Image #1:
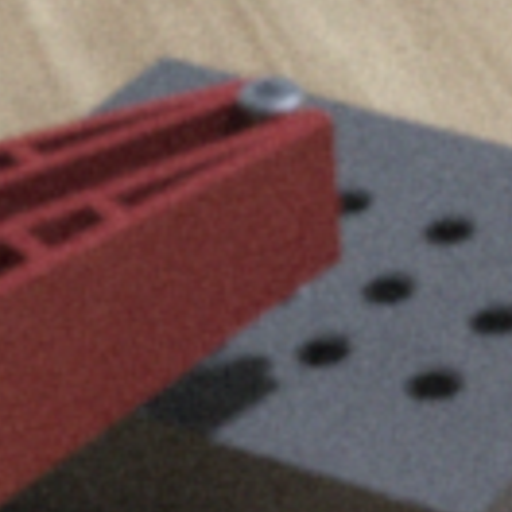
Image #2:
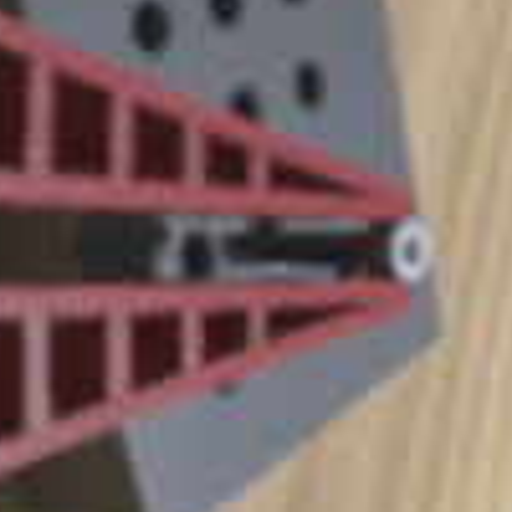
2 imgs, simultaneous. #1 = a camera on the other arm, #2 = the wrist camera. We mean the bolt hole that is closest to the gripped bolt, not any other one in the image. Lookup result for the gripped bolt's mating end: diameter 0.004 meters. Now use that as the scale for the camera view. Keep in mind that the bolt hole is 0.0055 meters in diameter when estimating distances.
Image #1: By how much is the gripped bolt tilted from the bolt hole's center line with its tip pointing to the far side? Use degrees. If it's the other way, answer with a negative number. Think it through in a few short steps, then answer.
If it were straight, the gripped bolt would be seen about 57° from end-on
It's seen about 57° from end-on
Its tail end leans 57 - 57 = 0°
Final answer: 0
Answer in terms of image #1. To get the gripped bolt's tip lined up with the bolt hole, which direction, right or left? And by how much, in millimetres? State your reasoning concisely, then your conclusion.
Tip at (286, 294), bolt hole at (320, 348)
Gap along the axis ≈ 7.2 mm
Pushed straight in, it lands at (290, 355)
Its miss has a component of 29.9 px left
Scale that way ≈ 10.24 px/mm
Offset = 29.9 / 10.24 = 2.9 mm
Final answer: 2.9 mm right
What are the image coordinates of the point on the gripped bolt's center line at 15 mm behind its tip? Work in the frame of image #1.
(276, 161)
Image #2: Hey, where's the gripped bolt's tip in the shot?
(231, 248)
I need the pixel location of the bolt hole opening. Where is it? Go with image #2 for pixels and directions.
(198, 257)
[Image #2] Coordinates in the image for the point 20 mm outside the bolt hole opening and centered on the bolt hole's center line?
(346, 259)
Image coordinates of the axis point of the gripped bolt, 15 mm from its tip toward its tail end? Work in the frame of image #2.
(347, 249)
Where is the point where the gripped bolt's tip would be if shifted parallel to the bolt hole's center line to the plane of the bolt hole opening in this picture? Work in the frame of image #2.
(181, 247)
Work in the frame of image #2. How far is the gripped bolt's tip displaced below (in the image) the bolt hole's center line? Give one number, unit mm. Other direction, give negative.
-1.0
